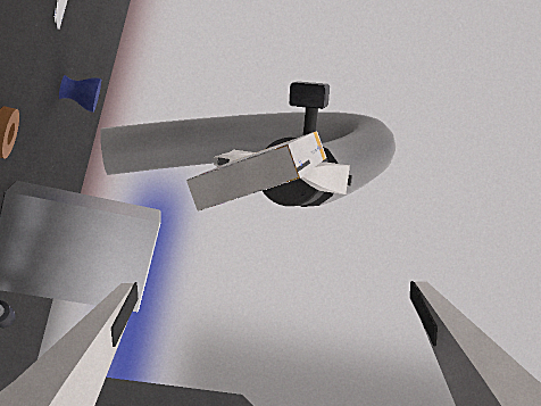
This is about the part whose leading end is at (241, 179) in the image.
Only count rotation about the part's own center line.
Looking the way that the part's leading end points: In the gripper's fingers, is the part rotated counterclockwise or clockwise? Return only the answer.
Clockwise
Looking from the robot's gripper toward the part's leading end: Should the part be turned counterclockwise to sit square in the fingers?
Yes
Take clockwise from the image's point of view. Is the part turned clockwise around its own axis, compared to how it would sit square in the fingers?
No
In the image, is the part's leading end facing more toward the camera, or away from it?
Toward
